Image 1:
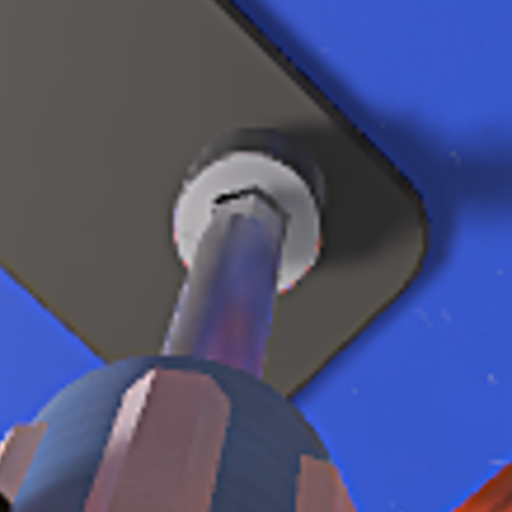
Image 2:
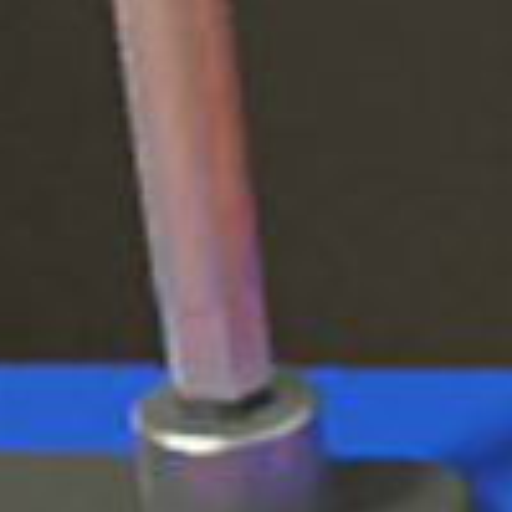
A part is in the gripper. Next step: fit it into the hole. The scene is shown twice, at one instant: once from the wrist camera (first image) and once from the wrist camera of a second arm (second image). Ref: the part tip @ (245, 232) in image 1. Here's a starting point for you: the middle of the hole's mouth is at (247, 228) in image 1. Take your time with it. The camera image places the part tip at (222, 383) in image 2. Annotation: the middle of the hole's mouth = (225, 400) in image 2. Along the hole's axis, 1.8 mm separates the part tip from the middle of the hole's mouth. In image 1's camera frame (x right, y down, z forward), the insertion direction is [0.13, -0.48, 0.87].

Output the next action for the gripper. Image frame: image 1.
It's lined up and straight, so guide it straight in.
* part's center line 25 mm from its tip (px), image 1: (228, 299)
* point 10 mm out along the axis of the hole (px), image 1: (241, 253)
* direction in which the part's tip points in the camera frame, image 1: [0.12, -0.48, 0.87]
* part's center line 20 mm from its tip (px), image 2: (196, 185)
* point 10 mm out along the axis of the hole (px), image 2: (213, 303)
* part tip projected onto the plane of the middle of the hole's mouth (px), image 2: (224, 400)
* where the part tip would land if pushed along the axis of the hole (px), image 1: (246, 228)
